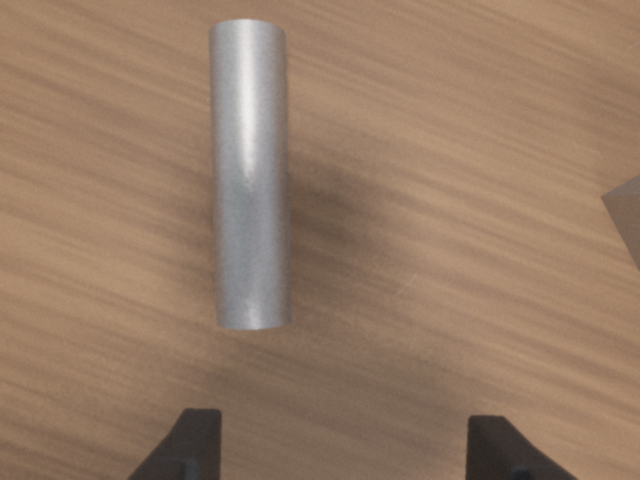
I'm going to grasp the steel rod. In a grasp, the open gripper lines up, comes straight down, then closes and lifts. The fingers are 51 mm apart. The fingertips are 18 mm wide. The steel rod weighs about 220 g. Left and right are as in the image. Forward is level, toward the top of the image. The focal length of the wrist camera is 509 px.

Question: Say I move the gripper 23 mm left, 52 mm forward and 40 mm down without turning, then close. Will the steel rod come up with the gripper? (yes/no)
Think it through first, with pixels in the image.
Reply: Open fingertips: (160, 209) and (342, 215)
Their height above the table: 10 mm
Way in: clear.
The fingers overlap it by 12 mm from their tips.
Width at the pads: 21 mm
Once gripped, the pads press on it head-on.
Weight: about 220 g
Center of mass: (250, 179), 9 mm horizontally from the middle of where it's gripped
The pads can hold that.
Answer: yes
